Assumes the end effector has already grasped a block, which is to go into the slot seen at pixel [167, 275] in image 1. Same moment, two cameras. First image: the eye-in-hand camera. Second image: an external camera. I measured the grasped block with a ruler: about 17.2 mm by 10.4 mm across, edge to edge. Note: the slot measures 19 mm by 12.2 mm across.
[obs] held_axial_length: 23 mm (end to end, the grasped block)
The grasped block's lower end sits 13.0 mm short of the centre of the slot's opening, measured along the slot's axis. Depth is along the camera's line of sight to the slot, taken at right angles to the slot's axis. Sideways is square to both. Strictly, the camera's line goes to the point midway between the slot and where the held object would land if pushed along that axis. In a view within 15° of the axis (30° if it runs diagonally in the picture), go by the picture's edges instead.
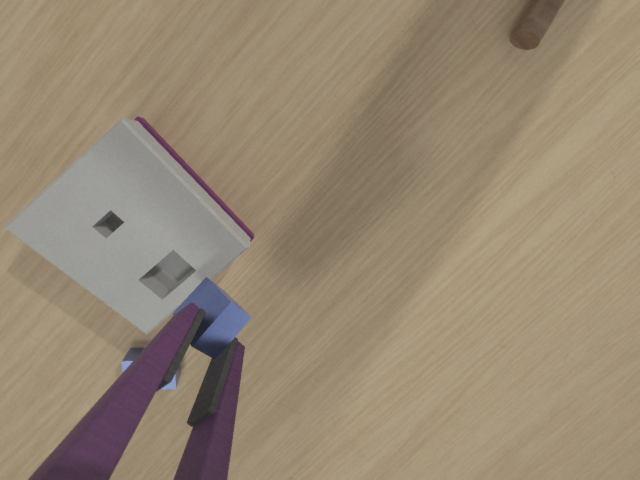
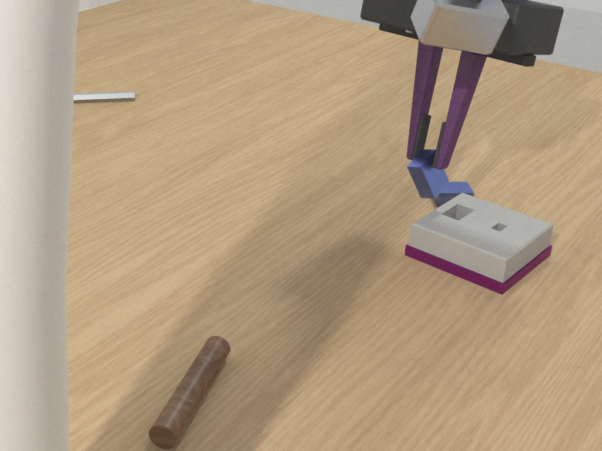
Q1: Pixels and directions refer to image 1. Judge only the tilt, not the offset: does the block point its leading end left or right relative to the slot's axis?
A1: left
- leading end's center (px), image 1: (199, 301)
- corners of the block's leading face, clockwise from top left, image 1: (206, 276), (225, 291), (193, 326), (172, 313)
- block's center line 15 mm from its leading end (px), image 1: (214, 319)
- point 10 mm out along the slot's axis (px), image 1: (160, 285)
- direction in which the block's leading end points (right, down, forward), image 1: [-0.60, -0.27, 0.75]
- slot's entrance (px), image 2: (458, 212)
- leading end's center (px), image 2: (434, 189)
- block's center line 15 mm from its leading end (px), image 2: (426, 169)
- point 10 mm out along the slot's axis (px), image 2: (460, 197)
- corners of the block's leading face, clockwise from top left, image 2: (434, 180), (449, 180), (435, 198), (420, 197)
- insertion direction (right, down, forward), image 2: [-0.04, 0.88, 0.47]
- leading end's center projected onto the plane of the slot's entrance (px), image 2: (432, 208)
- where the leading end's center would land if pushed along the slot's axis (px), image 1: (205, 287)
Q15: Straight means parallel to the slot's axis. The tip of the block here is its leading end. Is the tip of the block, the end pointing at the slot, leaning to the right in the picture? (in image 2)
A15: Yes
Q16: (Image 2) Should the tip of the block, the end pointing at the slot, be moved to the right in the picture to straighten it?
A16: No
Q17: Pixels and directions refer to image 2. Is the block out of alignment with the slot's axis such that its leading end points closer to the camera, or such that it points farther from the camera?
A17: farther
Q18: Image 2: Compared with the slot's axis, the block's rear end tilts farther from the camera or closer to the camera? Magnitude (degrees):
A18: 10° closer
